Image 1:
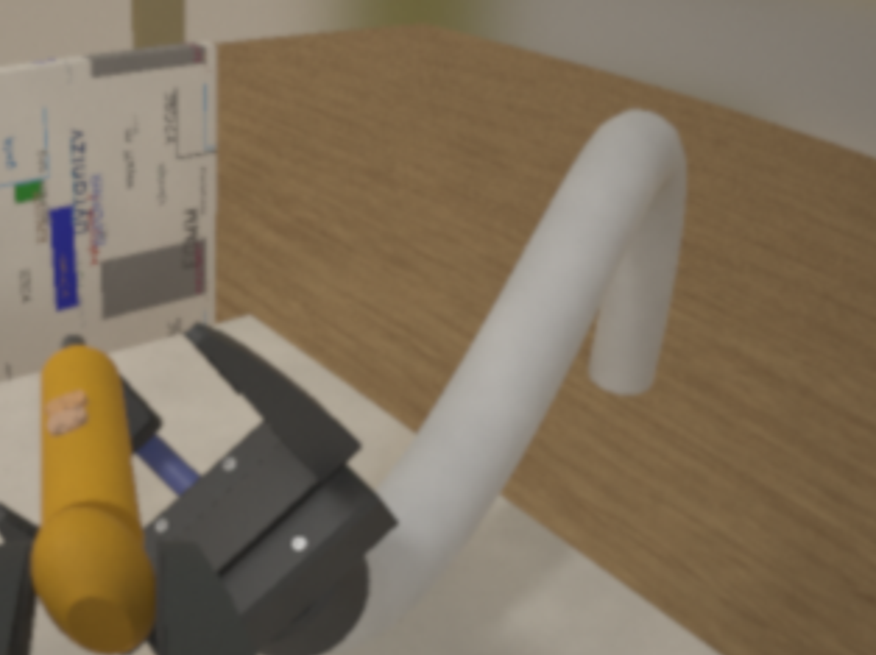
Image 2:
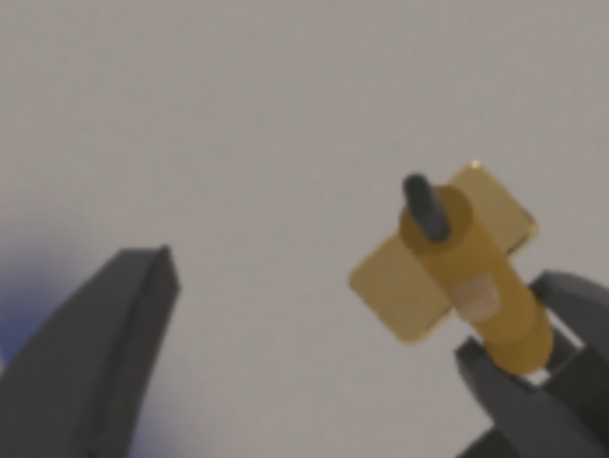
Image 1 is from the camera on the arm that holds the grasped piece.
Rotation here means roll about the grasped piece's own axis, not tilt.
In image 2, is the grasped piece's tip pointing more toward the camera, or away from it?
Toward
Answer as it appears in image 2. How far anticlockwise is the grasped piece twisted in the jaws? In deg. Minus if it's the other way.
-20
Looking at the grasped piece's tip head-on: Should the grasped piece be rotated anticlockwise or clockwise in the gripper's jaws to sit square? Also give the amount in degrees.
20° anticlockwise
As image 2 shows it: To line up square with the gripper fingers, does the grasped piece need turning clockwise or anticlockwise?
Anticlockwise
